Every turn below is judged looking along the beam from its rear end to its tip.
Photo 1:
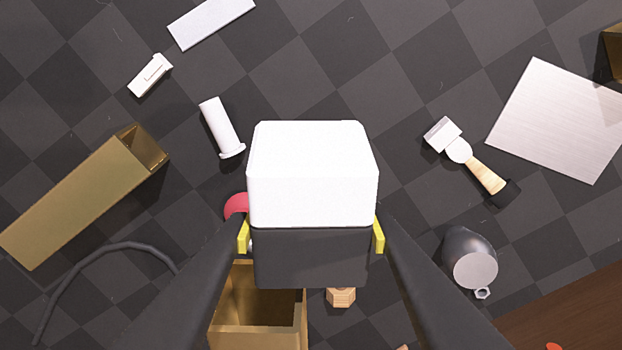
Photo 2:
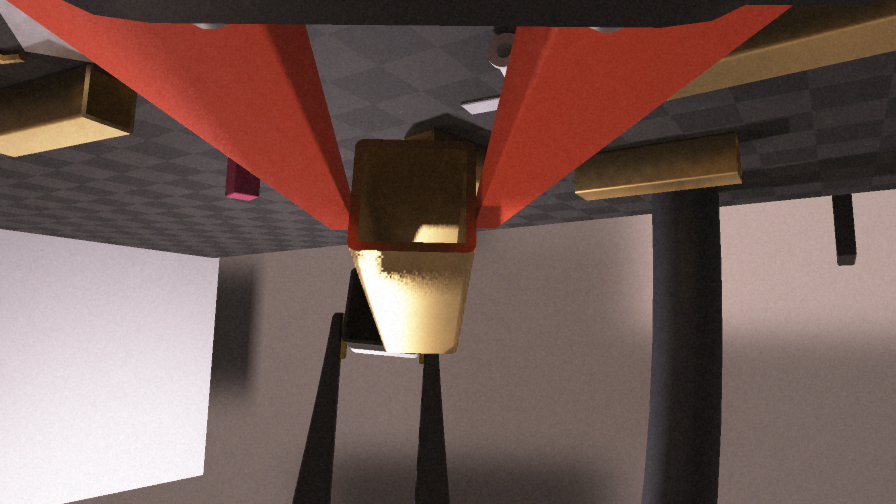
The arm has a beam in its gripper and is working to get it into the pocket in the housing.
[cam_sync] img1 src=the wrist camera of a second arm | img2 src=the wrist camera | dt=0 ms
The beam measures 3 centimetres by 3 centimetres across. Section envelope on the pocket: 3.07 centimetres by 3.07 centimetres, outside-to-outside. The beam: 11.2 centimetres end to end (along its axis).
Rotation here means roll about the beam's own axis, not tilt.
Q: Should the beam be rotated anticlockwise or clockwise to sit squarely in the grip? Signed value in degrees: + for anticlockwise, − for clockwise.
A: +3
